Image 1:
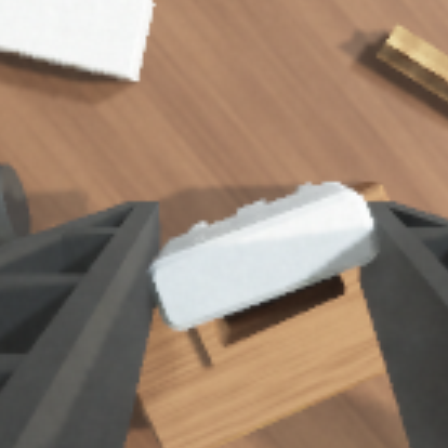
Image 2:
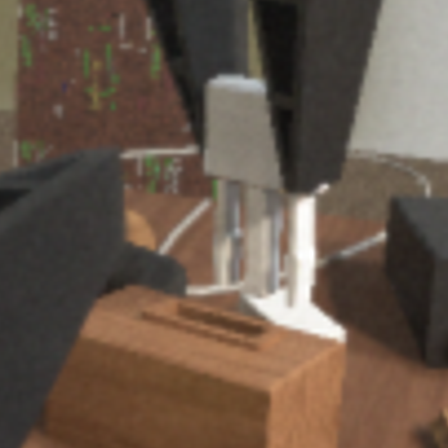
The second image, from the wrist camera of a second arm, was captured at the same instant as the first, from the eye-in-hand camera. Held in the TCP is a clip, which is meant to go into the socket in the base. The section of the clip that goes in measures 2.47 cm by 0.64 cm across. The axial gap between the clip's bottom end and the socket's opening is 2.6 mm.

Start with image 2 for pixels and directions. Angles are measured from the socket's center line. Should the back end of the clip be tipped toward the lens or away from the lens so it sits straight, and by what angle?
Away from the lens, 3°
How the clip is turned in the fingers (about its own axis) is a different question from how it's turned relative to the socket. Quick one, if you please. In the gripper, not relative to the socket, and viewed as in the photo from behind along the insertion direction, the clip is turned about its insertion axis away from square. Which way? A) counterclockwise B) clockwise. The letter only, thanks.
A
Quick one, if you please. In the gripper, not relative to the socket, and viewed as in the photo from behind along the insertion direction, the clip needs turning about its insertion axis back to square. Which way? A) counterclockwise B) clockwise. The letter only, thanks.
B
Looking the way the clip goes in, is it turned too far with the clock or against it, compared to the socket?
With it
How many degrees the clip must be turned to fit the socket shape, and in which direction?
4° counterclockwise
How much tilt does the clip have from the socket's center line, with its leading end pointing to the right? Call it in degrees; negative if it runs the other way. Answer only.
2
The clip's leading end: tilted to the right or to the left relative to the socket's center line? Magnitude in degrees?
2° right
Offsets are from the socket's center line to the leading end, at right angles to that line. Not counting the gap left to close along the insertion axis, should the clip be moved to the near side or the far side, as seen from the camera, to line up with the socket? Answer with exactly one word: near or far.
near
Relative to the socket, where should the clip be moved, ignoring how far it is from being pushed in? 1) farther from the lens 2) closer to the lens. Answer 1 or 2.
2
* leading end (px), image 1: (256, 221)
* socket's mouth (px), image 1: (277, 303)
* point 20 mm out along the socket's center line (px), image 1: (279, 321)
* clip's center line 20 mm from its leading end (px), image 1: (258, 234)
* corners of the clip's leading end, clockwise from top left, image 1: (192, 225), (309, 182), (321, 216), (204, 259)
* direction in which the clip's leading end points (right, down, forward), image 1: [0.00, -0.11, 0.99]
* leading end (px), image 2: (261, 293)
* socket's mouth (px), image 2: (213, 319)
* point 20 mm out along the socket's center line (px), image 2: (218, 232)
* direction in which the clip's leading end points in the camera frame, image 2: [-0.06, 0.96, 0.27]
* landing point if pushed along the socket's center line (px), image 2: (261, 304)
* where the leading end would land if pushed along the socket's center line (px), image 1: (256, 220)
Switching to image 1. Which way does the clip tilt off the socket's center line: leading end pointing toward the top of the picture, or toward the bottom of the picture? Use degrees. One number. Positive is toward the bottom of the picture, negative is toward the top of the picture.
-3
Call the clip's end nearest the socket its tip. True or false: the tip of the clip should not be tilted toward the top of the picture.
True
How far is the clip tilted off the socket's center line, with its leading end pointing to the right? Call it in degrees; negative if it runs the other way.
-1
